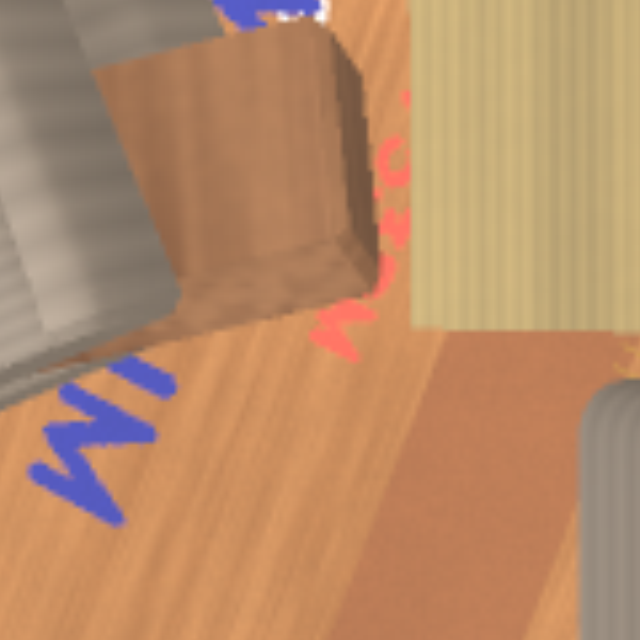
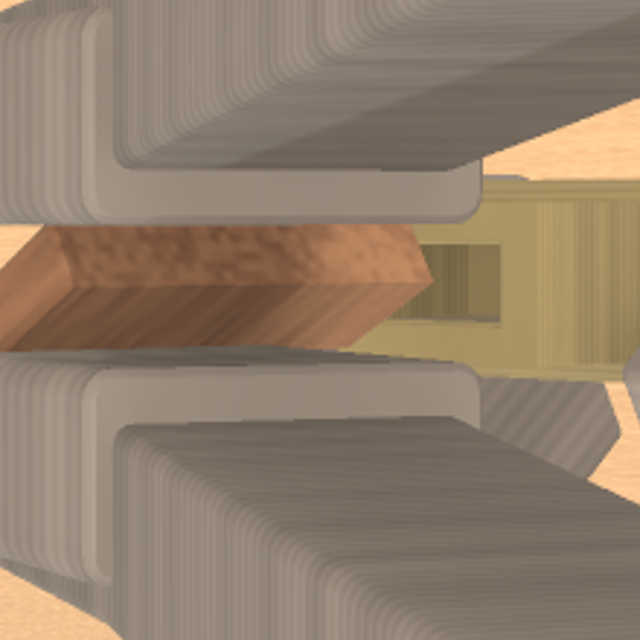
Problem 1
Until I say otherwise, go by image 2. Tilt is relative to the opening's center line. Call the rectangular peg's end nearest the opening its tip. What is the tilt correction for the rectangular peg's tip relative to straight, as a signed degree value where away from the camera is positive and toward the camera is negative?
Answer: +14°
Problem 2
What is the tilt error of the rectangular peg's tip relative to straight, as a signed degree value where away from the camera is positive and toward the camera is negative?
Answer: -14°
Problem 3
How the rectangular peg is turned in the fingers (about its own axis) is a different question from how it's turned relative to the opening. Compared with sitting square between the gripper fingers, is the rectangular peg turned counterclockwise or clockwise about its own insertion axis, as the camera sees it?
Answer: Counterclockwise
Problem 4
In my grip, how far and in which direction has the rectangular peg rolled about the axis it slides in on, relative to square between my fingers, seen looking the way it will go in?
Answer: 29° counterclockwise
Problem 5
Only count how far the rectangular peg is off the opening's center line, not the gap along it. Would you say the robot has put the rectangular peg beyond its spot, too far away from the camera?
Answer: Yes
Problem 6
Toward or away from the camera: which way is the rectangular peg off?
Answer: Away from the camera
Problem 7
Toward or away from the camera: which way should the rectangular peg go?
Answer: Toward the camera
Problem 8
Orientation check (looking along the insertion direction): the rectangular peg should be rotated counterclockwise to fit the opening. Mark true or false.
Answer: False
